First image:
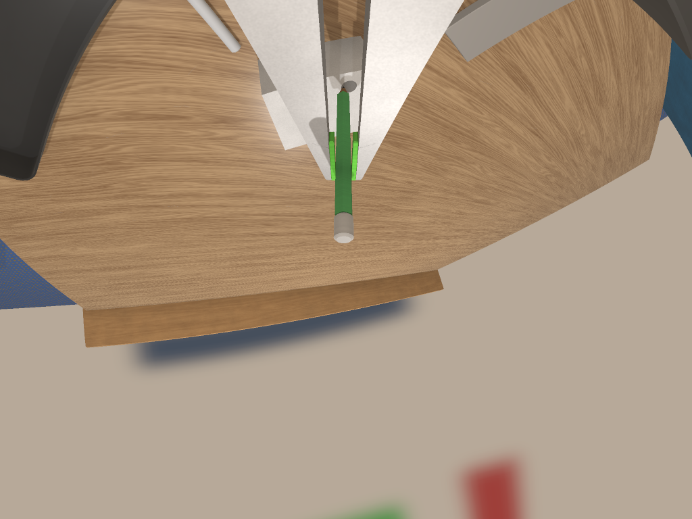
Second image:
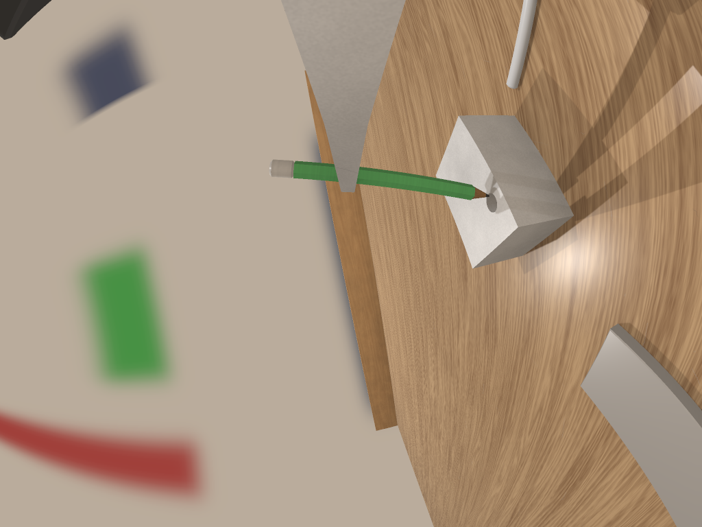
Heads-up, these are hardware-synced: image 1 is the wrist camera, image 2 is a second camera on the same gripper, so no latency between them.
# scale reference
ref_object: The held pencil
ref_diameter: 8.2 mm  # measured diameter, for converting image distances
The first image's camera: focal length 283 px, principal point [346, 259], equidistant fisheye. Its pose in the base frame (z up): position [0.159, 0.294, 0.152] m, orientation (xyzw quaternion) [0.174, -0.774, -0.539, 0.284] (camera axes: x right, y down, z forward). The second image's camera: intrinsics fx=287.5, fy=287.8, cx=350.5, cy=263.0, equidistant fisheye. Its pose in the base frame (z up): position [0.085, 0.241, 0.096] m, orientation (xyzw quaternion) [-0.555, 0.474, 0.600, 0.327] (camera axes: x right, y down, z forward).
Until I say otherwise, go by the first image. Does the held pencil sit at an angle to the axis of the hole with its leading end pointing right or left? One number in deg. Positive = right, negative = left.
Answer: 11
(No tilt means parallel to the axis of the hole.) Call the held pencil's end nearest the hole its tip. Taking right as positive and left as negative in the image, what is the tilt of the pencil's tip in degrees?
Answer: 11°
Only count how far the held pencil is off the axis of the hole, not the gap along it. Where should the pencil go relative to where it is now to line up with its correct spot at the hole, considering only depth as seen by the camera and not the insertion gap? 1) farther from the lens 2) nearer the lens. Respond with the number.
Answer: 1
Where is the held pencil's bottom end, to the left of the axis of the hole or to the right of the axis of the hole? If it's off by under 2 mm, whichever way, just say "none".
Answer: left
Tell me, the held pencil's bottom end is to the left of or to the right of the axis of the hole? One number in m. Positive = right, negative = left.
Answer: -0.003
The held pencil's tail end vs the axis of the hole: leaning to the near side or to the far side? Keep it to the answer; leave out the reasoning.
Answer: near side
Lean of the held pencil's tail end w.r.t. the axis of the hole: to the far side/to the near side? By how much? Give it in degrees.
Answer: near side, 12°
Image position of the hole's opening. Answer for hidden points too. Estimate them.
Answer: [349, 86]
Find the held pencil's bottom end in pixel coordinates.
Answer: [343, 87]
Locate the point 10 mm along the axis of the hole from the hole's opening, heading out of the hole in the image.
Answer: [353, 96]
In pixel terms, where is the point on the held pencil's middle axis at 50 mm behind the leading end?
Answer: [343, 135]
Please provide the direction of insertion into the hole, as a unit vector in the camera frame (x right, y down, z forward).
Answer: [-0.25, -0.93, 0.26]
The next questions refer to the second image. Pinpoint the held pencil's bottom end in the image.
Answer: [489, 196]
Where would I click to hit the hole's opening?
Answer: [491, 202]
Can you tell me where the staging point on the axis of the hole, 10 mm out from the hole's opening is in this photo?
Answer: [476, 205]
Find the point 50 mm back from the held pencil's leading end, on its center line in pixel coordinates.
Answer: [402, 180]
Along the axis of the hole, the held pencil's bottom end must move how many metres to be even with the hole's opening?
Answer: 0.000 m
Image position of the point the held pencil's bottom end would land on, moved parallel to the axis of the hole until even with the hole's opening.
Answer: [489, 196]
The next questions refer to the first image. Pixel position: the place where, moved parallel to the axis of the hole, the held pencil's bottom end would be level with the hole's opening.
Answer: [343, 86]
